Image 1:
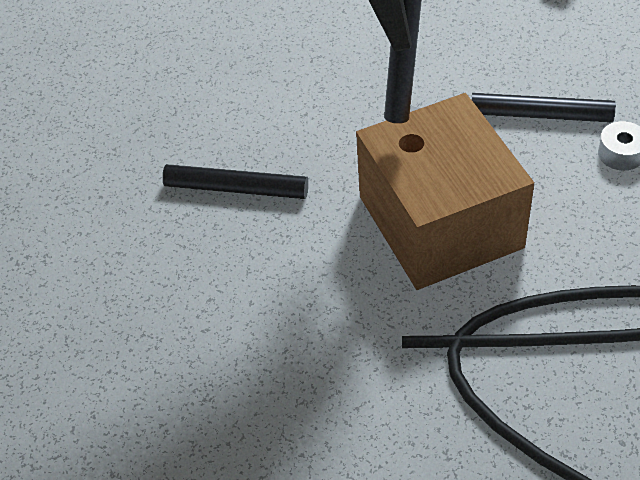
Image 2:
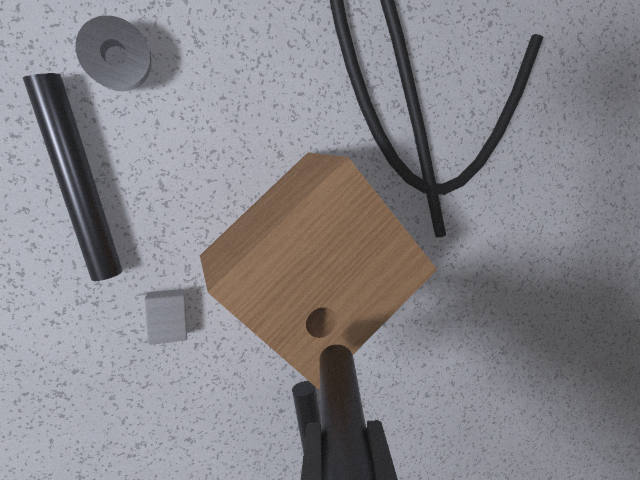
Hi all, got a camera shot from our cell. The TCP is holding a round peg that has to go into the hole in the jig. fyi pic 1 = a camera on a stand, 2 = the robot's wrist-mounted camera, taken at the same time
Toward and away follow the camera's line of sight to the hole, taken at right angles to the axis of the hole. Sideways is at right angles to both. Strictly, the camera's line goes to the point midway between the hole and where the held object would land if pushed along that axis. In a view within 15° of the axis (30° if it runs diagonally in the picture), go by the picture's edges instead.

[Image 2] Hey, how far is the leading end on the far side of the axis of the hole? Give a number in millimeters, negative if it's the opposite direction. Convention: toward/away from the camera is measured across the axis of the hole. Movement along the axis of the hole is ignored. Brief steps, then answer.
Image 2: leading end at [336, 360], hole at [321, 322]
Image 1: leading end at [396, 117], hole at [411, 143]
Let g be the gap along the axis, d the offset away from image 2's camera, and s the offset to the right in image 2
s ≈ -4.4 mm
In image 2 it looks 15.0 mm out along the axis: 0.51 g + 0.86 d + 0.02 s = 15.0
In image 1 it looks 13.7 mm out along the axis: 0.69 g - 0.23 d - 0.68 s = 13.7
Solving: g = 17.8 mm, d = 7.0 mm
So: 7.0
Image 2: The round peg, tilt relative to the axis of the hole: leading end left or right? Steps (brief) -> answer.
Leading end at [336, 360]
50 mm back along its center line: [345, 448]
If it were straight, that would be at [397, 444]
The difference has a component of 44.0 px left
At about 3.59 px/mm, that's 44.0 / 3.59 = 12.3 mm
Its tail end leans asin(12.3 / 50) = 14° that way, so its leading end points right
So: Right
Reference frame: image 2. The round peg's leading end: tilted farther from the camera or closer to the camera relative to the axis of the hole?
Farther
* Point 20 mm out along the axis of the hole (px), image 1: [411, 117]
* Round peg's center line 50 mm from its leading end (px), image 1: [405, 29]
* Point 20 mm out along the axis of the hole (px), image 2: [338, 343]
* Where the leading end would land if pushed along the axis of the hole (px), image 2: [321, 340]
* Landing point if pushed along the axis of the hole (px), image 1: [396, 140]
